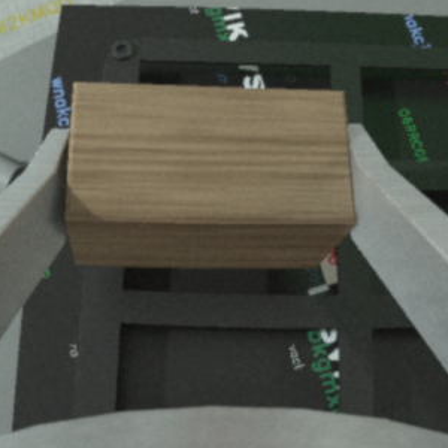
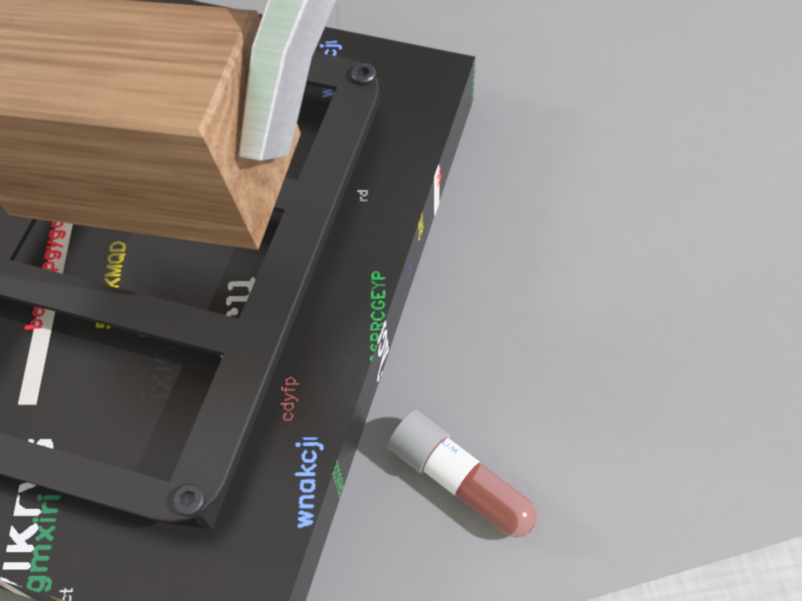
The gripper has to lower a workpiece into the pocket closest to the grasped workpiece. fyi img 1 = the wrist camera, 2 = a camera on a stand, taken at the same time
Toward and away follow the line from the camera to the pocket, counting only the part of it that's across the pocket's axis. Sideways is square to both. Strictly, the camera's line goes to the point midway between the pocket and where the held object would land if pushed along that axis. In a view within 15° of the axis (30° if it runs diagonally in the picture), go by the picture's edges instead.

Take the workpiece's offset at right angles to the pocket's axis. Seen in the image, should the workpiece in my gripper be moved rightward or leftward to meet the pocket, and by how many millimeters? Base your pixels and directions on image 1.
Rightward, 9.4 mm

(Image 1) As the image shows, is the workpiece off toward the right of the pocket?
No

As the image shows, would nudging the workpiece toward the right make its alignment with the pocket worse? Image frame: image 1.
No

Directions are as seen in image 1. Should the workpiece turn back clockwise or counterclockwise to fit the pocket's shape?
clockwise

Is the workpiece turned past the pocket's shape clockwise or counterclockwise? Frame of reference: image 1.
counterclockwise

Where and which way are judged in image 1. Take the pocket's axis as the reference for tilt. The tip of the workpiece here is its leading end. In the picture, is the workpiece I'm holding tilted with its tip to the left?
Yes

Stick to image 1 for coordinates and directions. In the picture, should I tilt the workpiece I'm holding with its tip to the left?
No

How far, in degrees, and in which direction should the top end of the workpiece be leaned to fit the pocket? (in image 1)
6° to the left
